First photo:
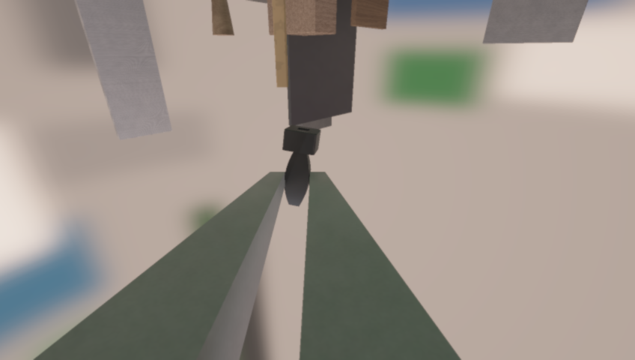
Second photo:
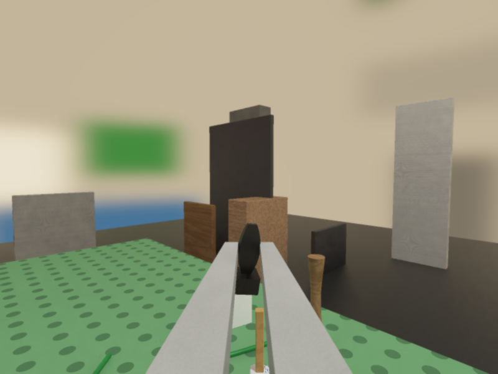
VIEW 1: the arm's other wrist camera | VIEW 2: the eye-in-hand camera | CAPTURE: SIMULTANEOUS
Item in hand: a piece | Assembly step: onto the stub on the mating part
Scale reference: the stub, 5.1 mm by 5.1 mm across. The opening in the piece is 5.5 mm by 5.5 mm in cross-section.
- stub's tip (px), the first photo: (282, 86)
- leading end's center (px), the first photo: (303, 129)
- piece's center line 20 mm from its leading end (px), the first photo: (298, 169)
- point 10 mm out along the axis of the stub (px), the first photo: (283, 108)
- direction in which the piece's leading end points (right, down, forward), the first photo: [0.14, -0.93, -0.34]
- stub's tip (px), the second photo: (259, 309)
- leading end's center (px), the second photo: (243, 288)
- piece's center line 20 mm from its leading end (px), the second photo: (248, 255)
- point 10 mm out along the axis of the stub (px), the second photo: (259, 294)
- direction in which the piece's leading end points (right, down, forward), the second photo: [-0.13, 0.98, 0.14]
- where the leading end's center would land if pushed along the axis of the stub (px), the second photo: (243, 317)
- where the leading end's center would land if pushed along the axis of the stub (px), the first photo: (302, 89)

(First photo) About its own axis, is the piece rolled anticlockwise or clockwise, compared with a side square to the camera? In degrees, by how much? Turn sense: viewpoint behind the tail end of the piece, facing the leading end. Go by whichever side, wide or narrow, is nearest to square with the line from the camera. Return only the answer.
anticlockwise, 10 degrees

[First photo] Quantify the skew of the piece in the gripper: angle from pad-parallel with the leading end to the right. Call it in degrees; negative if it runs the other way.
7

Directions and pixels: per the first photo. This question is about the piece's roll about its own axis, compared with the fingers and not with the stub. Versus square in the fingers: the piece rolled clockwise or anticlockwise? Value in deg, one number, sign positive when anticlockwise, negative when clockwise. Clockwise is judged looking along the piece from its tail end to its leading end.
9

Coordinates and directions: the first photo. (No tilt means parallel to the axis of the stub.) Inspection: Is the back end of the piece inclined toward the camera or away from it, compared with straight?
The back end is inclined 5° toward the camera.

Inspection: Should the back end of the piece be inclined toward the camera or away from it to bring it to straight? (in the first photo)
The back end should be inclined 5° away from the camera.

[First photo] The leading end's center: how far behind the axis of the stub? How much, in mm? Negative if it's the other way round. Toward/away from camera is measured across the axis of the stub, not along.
-10.1

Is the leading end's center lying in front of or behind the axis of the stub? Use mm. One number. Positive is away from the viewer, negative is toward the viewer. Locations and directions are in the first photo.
-10.1

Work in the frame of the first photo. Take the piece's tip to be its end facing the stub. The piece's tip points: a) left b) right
b

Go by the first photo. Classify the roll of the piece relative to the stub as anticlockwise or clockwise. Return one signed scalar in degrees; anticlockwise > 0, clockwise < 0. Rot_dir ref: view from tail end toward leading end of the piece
10

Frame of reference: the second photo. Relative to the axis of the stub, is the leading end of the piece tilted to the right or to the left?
left
